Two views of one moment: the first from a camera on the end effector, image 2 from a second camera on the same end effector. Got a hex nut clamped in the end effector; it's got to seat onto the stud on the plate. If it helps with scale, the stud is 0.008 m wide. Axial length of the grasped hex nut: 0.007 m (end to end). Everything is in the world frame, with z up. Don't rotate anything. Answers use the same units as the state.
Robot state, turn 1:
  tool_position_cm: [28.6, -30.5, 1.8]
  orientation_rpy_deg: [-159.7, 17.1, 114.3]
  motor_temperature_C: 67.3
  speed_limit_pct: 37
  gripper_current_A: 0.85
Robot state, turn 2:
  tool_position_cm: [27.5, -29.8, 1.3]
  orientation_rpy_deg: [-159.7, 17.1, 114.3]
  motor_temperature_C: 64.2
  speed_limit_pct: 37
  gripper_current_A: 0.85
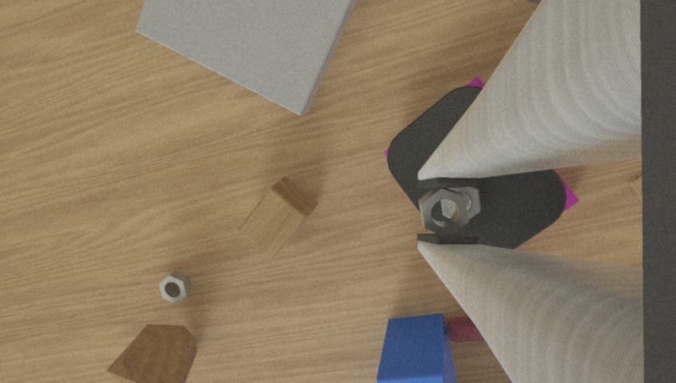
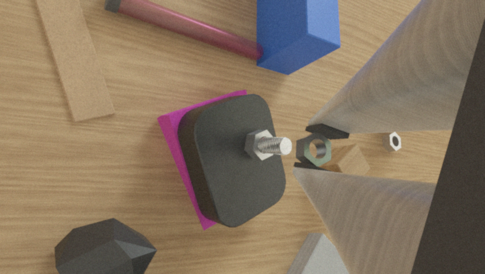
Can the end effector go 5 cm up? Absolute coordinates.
[27.5, -29.8, 6.3]
